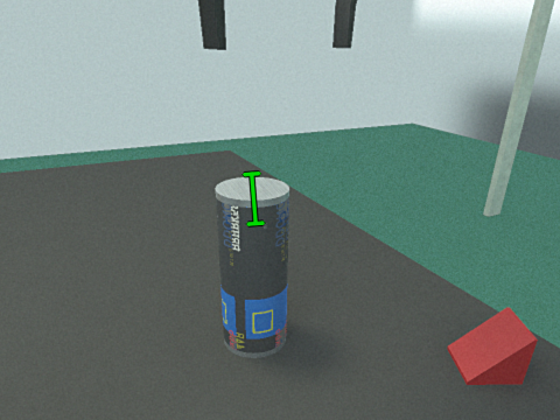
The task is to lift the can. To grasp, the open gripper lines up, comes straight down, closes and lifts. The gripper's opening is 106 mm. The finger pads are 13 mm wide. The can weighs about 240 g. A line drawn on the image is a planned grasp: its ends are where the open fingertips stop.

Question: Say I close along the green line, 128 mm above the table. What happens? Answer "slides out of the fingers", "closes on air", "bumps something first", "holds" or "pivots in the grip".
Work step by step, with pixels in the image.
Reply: Open fingertips: (251, 174) and (255, 223)
Way in: clear.
The fingers overlap it by 6 mm from their tips.
Width at the pads: 52 mm
Once gripped, the pads press on it head-on.
Weight: about 240 g
Center of mass: (254, 269), 1 mm horizontally from the middle of where it's gripped
The pads can hold that.
Answer: holds
